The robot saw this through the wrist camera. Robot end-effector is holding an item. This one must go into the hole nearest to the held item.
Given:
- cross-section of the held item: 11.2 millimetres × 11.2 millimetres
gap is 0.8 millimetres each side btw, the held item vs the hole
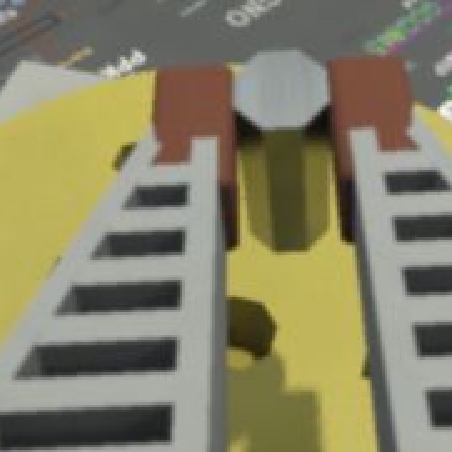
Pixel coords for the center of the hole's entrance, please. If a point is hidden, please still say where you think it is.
[236, 331]
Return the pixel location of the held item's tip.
[288, 216]
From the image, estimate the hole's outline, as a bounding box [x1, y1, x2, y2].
[196, 296, 276, 368]
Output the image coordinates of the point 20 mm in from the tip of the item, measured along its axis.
[283, 136]
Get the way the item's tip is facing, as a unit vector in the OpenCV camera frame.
[0.05, 0.66, 0.75]
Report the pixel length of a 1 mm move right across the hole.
6.0
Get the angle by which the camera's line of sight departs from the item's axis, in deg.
29
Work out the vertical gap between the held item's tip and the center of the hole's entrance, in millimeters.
34.9
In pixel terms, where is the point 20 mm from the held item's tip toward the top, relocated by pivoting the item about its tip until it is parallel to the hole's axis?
[289, 116]
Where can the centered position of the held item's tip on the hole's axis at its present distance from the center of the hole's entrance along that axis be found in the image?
[229, 195]
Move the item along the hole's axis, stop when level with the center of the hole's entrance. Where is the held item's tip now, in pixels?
[287, 351]
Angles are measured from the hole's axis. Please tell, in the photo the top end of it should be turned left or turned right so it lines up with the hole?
right
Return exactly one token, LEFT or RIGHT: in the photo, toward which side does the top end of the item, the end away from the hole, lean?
LEFT
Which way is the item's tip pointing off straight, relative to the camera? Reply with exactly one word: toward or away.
away
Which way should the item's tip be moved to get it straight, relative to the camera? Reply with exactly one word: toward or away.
toward
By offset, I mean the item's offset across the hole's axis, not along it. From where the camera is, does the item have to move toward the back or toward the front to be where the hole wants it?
back
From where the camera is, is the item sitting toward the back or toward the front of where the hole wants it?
front
